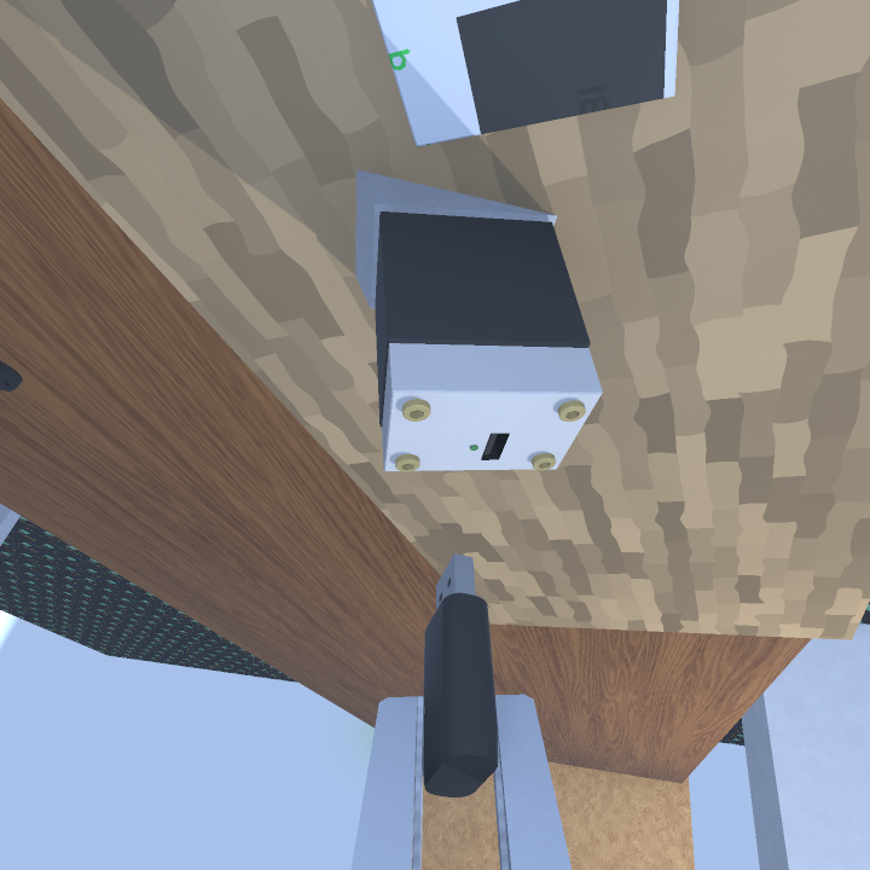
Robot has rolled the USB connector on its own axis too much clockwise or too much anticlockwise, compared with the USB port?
clockwise
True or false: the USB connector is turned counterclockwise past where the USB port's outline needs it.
False
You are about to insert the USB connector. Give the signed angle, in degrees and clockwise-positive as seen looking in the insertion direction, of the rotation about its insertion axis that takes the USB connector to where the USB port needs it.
-13°
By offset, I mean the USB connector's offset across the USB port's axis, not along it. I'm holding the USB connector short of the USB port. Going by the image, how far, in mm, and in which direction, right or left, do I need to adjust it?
13.4 mm, right
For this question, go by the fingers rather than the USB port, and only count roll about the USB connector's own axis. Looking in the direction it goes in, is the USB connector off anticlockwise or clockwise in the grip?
clockwise
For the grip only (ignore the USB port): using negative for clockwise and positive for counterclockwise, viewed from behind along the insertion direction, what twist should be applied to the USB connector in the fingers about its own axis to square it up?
21°
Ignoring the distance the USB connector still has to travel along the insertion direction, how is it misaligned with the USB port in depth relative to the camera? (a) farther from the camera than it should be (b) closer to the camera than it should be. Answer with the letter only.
a
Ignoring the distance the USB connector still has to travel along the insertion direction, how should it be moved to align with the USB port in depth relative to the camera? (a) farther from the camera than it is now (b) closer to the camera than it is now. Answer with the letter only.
b
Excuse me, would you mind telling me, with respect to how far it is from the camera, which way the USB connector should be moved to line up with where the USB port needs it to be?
Nearer the camera
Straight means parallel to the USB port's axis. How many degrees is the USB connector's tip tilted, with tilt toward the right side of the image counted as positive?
3°
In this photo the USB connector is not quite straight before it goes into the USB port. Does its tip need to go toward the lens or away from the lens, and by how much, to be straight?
Toward the lens, 20°
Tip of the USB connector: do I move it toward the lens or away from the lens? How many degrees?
Toward the lens, 20°
